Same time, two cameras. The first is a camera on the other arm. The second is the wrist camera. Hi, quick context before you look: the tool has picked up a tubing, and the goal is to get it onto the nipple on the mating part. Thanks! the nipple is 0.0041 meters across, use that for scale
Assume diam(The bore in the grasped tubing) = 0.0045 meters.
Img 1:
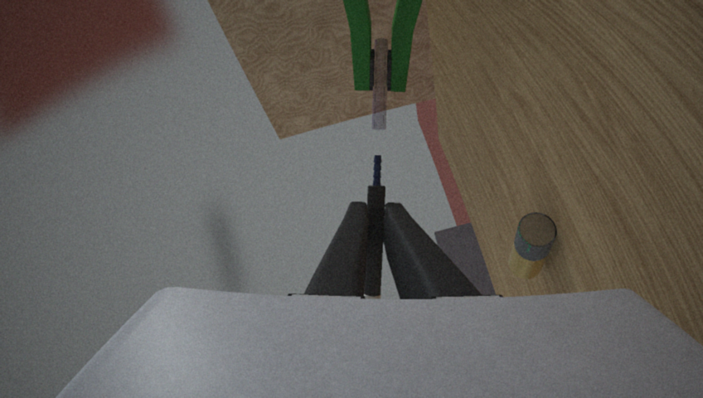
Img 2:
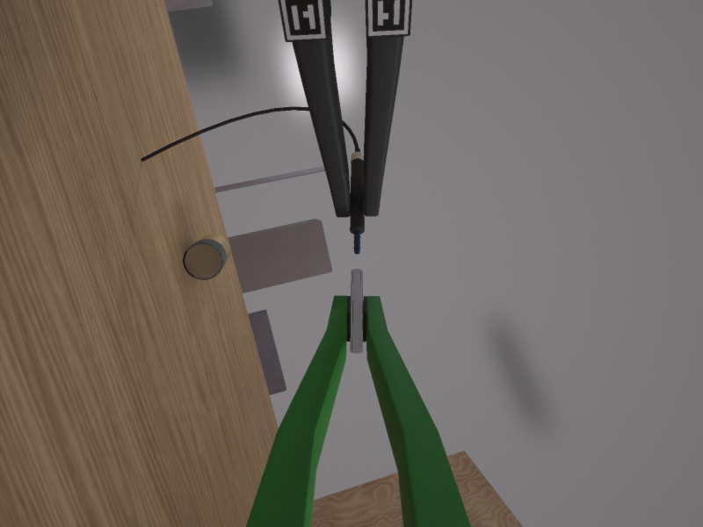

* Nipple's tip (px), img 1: (377, 155)
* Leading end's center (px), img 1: (378, 129)
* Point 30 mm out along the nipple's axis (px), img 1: (379, 94)
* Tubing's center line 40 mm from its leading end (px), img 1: (381, 50)
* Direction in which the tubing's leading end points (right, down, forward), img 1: [-0.04, 1.00, 0.07]
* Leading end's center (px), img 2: (356, 271)
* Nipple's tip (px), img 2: (357, 252)
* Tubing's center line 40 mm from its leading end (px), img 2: (356, 340)
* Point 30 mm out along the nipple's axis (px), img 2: (356, 300)
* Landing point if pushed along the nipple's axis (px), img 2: (357, 251)
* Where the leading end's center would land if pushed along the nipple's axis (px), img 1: (377, 155)

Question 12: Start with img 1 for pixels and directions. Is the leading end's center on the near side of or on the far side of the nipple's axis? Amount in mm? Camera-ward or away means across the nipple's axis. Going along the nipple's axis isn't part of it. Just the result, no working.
Near side, 1.0 mm

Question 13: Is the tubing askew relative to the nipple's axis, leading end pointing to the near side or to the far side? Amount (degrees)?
0 degrees
